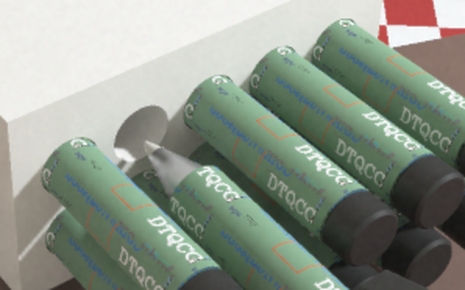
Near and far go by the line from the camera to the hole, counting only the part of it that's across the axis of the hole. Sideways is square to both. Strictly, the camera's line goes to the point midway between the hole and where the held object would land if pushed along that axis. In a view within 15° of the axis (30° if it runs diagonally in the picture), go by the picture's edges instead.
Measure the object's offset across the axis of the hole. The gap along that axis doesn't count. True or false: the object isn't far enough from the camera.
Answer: False
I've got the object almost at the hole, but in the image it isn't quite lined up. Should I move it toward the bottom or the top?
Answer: top
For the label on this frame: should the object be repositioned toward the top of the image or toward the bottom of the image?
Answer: Top
